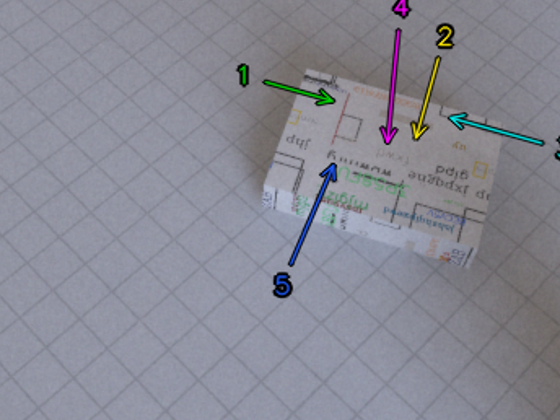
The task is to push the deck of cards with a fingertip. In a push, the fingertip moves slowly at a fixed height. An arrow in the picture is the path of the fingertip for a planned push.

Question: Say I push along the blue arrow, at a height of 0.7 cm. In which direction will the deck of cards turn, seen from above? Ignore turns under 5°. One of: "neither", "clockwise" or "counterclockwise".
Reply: clockwise

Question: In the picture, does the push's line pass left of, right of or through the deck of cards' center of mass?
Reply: Left of it

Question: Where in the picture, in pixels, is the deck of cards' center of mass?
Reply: (384, 164)

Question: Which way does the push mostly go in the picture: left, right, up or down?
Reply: up

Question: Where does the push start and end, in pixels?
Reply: From (290, 264) to (333, 165)
